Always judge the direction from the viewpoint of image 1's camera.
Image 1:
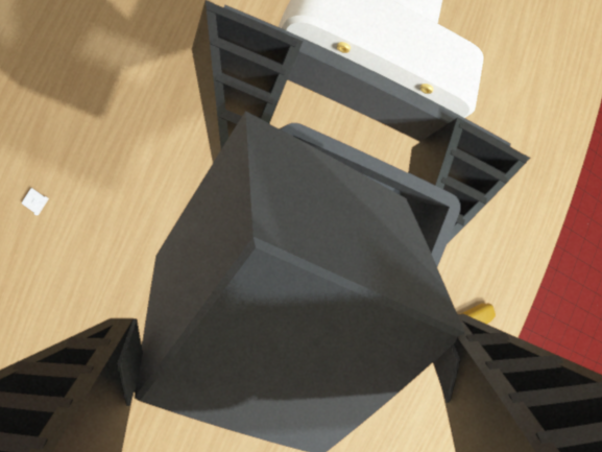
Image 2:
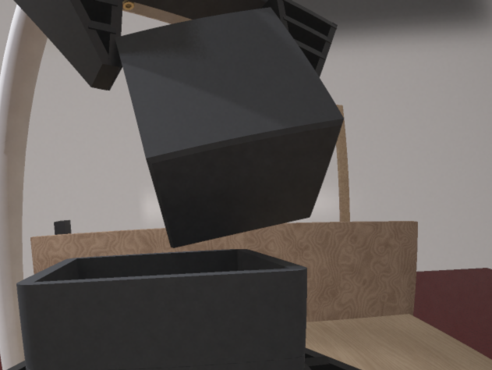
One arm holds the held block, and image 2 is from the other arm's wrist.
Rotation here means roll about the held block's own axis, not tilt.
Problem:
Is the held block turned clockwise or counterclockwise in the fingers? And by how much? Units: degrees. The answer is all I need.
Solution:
32.7° clockwise
